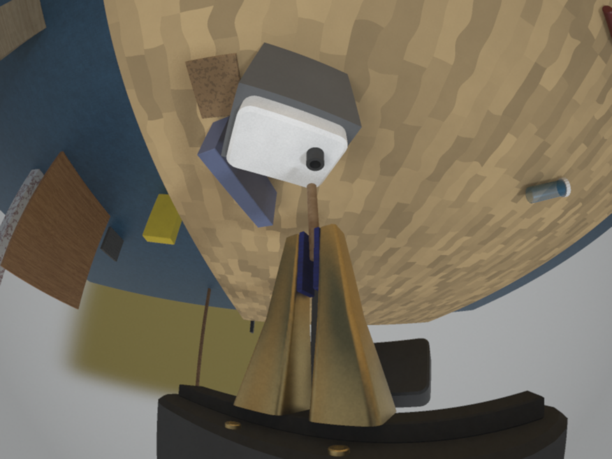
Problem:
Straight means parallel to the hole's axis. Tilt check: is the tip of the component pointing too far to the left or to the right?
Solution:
left

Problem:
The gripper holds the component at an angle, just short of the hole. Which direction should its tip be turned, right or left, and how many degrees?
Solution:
Right, 3 degrees

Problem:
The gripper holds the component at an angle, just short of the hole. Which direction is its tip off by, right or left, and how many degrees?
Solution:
Left, 3 degrees

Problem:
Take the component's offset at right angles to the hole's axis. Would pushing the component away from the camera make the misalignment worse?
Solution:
Yes

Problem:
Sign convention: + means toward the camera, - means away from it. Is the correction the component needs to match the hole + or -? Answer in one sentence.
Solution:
The correction is +.

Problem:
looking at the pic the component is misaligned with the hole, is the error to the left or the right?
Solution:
to the left

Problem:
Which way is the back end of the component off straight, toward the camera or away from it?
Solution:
Away from the camera, by 6°.

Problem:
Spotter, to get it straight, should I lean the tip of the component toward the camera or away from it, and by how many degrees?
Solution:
Away from the camera, 6°

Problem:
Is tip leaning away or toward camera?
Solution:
toward
